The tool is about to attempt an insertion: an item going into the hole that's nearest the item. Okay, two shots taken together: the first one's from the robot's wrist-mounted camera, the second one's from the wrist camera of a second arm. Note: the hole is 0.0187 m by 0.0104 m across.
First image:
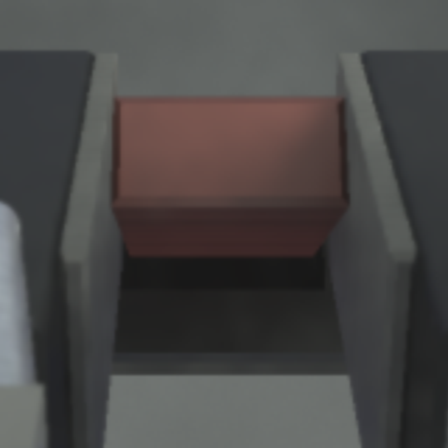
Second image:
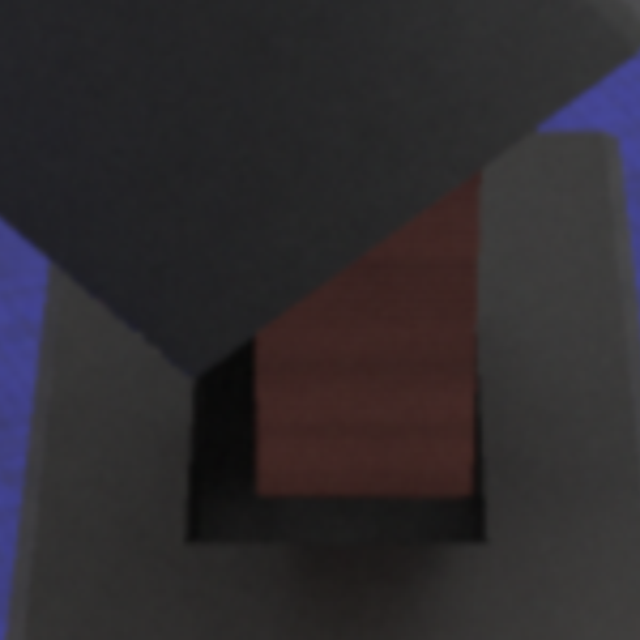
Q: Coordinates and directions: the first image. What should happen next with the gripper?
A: It's lined up and straight, so push it straight in.
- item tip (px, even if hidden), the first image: (221, 214)
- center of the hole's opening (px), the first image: (215, 227)
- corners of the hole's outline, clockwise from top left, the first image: (110, 167), (320, 167), (325, 289), (107, 289)
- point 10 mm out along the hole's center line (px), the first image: (217, 209)
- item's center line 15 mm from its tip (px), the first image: (225, 184)
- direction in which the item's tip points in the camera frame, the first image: [0.00, 0.36, 0.93]
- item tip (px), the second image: (364, 379)
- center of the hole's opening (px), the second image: (336, 389)
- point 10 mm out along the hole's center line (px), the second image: (336, 148)
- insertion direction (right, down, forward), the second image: [0.00, 0.75, 0.66]
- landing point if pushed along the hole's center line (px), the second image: (363, 396)
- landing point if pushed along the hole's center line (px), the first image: (220, 215)
